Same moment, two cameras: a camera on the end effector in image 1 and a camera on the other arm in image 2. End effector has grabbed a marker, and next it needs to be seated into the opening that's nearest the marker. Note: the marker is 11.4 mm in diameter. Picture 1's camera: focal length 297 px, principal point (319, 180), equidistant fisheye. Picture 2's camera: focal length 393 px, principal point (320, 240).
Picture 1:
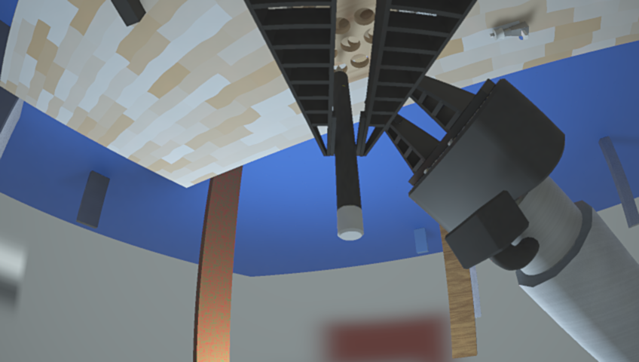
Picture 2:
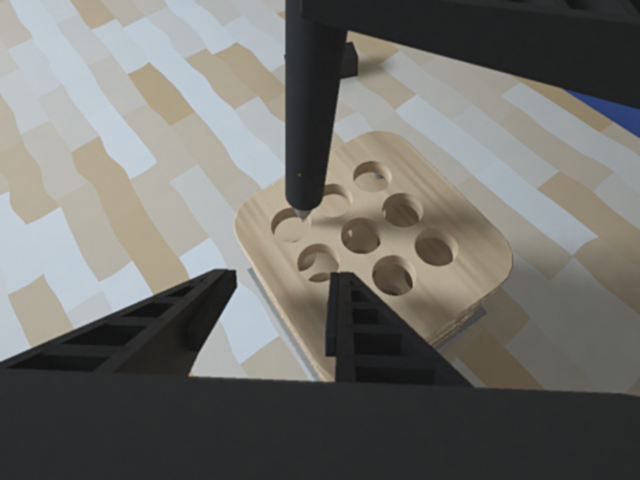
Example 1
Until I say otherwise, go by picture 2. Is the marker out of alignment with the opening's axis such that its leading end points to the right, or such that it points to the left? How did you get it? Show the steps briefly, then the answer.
Leading end at (302, 220)
50 mm back along its center line: (311, 102)
If it were straight, that would be at (279, 106)
The difference has a component of 32.2 px to the right
At about 4.56 px/mm, that's 32.2 / 4.56 = 7.1 mm
Its back end leans asin(7.1 / 50) = 8° that way, so its leading end points to the left
So: Left
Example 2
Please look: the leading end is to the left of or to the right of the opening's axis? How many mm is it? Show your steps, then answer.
Leading end at (302, 220), opening at (290, 224)
Gap along the axis ≈ 1.4 mm
Pushed straight in, it lands at (302, 222)
Its miss has a component of 12.0 px to the right
Scale that way ≈ 2.99 px/mm
Offset = 12.0 / 2.99 = 4.0 mm
So: Right, 4.0 mm
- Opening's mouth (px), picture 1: (338, 68)
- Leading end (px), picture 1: (338, 66)
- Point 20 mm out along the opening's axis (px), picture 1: (339, 88)
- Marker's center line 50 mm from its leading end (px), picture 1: (342, 111)
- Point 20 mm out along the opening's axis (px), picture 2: (282, 190)
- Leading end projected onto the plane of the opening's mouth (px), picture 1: (338, 64)
